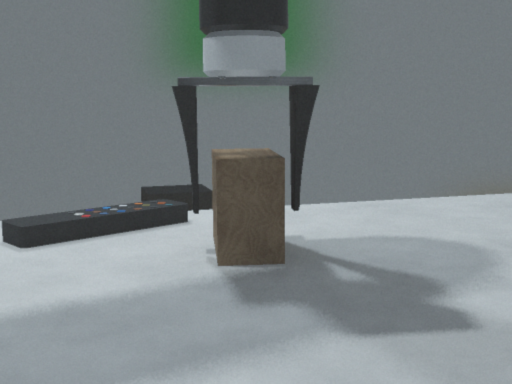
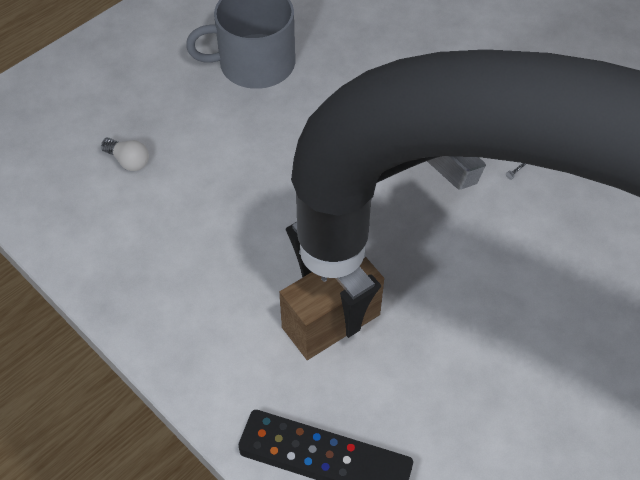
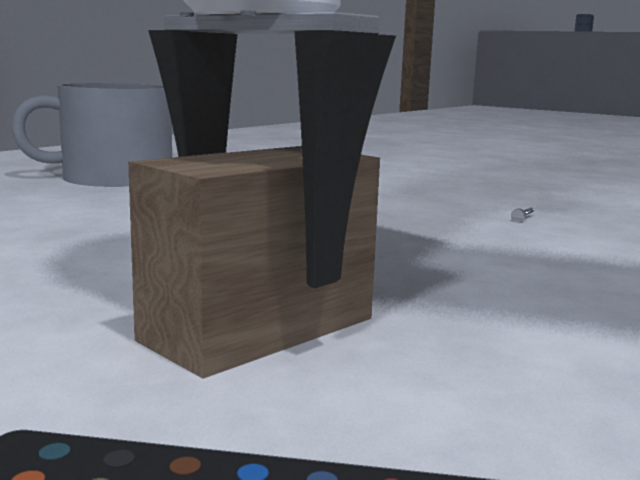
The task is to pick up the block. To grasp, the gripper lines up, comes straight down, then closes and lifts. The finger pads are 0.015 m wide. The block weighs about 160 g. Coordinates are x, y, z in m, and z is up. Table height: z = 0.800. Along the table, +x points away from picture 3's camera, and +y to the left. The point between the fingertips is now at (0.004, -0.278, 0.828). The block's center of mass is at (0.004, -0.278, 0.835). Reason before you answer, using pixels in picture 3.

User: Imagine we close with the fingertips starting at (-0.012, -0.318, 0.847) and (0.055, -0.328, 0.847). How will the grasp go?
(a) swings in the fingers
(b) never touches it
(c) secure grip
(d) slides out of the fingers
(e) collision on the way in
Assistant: Open fingertips: (365, 230) and (376, 196)
Their height above the table: 0.047 m
Way in: clear.
The fingers overlap it by 0.023 m from their tips.
They meet a corner or a slope.
That's too steep for friction to hold.
Answer: d
